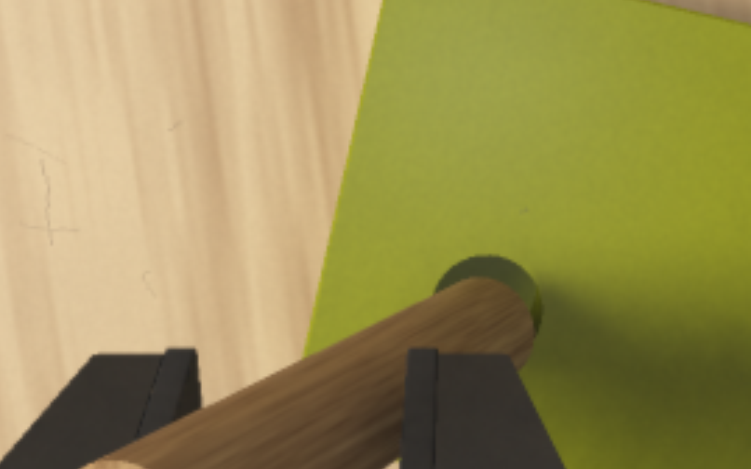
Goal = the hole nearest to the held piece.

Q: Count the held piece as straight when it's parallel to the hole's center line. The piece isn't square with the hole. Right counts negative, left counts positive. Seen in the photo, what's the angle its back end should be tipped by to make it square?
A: -21°
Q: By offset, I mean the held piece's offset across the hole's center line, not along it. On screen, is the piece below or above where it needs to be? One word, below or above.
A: below
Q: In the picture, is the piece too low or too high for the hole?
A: It's too low in the picture.
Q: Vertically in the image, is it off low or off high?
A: Low
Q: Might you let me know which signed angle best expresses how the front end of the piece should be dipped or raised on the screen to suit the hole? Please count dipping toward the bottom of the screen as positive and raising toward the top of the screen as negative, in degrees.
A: +3°
